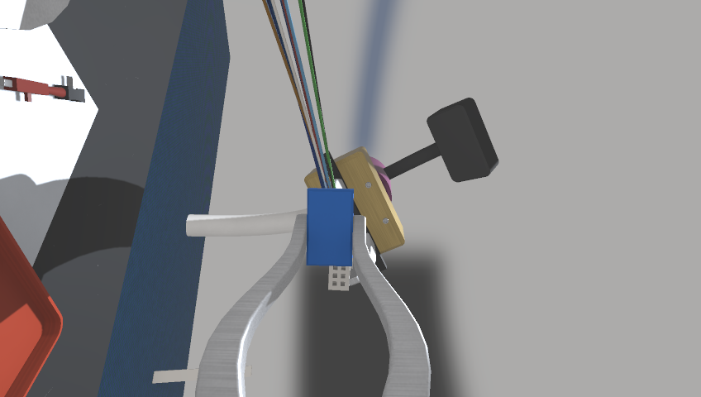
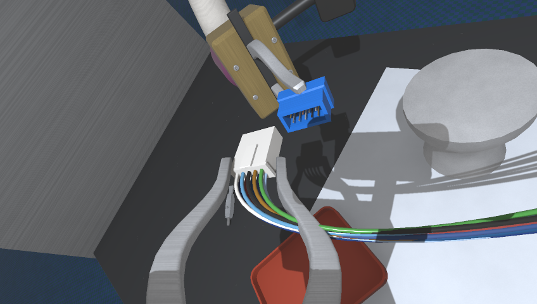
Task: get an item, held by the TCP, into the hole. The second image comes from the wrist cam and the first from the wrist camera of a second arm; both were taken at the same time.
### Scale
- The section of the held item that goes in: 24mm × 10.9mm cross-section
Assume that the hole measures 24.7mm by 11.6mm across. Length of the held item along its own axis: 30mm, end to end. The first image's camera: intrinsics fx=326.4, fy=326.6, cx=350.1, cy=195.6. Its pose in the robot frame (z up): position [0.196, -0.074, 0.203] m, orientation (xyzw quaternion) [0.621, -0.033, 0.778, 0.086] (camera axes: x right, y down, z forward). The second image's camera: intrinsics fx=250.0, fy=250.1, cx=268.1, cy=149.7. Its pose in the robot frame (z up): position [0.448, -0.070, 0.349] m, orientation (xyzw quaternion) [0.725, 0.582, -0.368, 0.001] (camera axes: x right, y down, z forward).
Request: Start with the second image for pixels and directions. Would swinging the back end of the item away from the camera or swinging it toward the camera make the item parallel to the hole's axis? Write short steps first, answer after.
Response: Leading end at (262, 135)
20 mm back along its center line: (255, 160)
If it were straight, that would be at (256, 160)
The difference has a component of 0.6 px away from the camera
At about 1.05 px/mm, that's 0.6 / 1.05 = 0.6 mm
Its back end leans asin(0.6 / 20) = 2° that way, so its leading end points toward the camera
Final answer: toward
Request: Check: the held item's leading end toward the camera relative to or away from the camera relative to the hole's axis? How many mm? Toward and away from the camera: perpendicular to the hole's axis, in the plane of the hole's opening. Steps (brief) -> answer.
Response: Leading end at (262, 135), hole at (303, 118)
Gap along the axis ≈ 9.6 mm
Pushed straight in, it lands at (264, 125)
Its miss has a component of 13.7 px away from the camera
Scale that way ≈ 1.15 px/mm
Offset = 13.7 / 1.15 = 11.9 mm
Final answer: away, 11.9 mm
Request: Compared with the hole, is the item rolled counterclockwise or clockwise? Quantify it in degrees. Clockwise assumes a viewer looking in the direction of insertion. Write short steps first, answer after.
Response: Across its leading end, its midline runs from (247, 139) to (278, 131)
Matched to the hole, that would run from (247, 139) to (279, 132)
So it's rolled about 1° counterclockwise
Final answer: counterclockwise, 1 degree
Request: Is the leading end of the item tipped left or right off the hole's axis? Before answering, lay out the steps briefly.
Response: Leading end at (262, 135)
20 mm back along its center line: (255, 160)
If it were straight, that would be at (256, 160)
The difference has a component of 1.4 px left
At about 1.7 px/mm, that's 1.4 / 1.7 = 0.8 mm
Its back end leans asin(0.8 / 20) = 2° that way, so its leading end points right
Final answer: right
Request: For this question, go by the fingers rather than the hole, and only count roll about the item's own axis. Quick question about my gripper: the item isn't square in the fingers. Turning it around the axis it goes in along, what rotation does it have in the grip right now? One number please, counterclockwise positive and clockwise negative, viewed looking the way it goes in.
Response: 29°
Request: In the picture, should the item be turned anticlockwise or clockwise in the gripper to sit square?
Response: clockwise
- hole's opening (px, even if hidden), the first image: (333, 220)
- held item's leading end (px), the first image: (339, 267)
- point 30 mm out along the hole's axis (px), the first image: (336, 212)
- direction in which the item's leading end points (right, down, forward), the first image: [-0.01, 0.02, -1.00]
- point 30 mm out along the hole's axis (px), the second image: (300, 154)
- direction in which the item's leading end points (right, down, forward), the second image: [0.20, -0.76, 0.63]
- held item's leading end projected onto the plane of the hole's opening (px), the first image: (338, 273)
